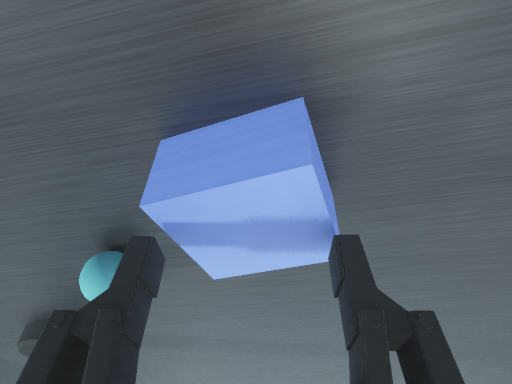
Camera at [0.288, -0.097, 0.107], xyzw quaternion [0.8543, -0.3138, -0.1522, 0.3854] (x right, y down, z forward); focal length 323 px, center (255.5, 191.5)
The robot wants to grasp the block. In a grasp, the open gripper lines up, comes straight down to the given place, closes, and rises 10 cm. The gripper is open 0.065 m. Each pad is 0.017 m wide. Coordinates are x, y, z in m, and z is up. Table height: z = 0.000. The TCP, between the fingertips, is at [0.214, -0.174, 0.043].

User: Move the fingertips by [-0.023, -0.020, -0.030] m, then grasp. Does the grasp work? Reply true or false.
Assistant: false

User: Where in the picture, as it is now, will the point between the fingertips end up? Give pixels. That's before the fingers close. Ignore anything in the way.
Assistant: [240, 228]

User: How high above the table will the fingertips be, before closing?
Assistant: 0.013 m

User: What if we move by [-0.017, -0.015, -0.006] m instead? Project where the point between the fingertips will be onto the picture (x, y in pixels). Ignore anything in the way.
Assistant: [239, 262]

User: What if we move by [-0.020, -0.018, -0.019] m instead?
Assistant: [240, 242]

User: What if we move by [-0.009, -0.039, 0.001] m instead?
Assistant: [287, 289]

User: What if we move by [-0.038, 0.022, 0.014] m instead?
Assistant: [128, 289]

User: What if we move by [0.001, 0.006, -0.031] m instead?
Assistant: [238, 178]

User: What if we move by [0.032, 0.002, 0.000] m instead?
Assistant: [313, 211]
